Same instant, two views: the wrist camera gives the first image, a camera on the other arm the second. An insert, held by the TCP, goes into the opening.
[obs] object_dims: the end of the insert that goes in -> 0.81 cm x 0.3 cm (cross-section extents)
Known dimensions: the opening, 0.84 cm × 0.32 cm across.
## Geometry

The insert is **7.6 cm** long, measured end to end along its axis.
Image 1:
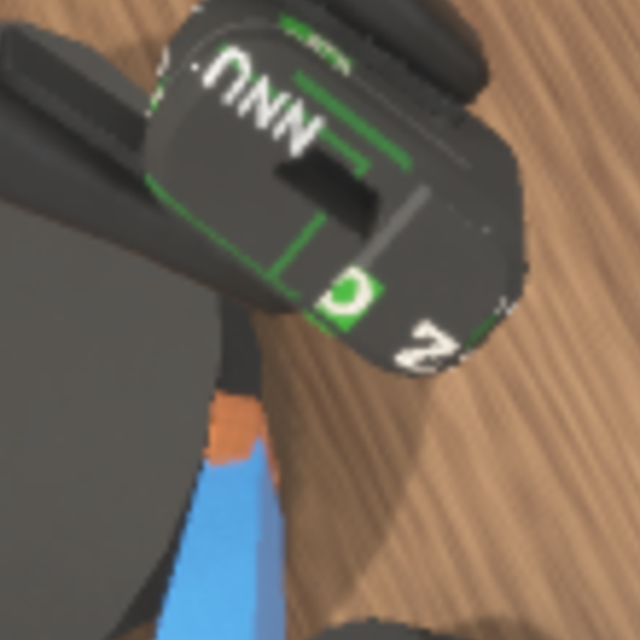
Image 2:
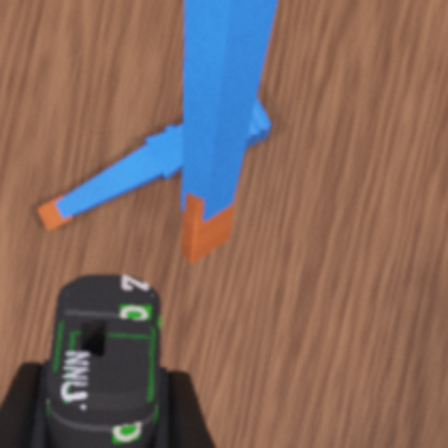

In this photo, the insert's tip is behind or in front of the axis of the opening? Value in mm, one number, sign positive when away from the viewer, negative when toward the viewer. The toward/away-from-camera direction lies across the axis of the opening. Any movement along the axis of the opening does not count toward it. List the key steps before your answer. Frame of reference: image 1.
Image 1: leading end at (248, 441), opening at (335, 191)
Image 2: leading end at (202, 247), opening at (93, 335)
Let g be the gap along the axis, d the offset away from image 1's camera, and s the offset to the right in image 1
s ≈ -4.6 mm
In image 1 it looks 16.8 mm out along the axis: 0.38 g + 0.93 d + 0.03 s = 16.8
In image 2 it looks 11.9 mm out along the axis: 0.78 g + 0.34 d + 0.53 s = 11.9
Solving: g = 12.7 mm, d = 13.0 mm
So: 13.0
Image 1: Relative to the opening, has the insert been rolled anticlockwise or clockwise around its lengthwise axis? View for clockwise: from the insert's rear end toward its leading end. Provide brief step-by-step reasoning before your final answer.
Across its leading end, its midline runs from (227, 445) to (270, 437)
Matched to the opening, that would run from (235, 456) to (262, 425)
So it's rolled about 39° clockwise
So: clockwise
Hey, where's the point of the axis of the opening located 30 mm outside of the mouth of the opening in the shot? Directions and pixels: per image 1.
(324, 382)
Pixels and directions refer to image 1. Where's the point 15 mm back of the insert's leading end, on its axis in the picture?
(237, 548)
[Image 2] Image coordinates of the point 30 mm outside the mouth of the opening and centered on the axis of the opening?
(101, 132)
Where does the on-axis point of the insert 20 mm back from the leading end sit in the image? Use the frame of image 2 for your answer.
(219, 102)
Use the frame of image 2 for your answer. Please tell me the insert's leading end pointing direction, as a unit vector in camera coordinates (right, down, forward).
[-0.03, 0.74, 0.68]
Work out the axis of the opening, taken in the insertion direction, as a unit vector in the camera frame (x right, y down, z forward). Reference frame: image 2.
[-0.03, 0.74, 0.68]
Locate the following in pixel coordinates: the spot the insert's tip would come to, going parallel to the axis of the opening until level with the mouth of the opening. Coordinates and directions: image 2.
(192, 325)
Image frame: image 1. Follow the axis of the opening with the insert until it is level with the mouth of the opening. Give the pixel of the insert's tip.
(256, 360)
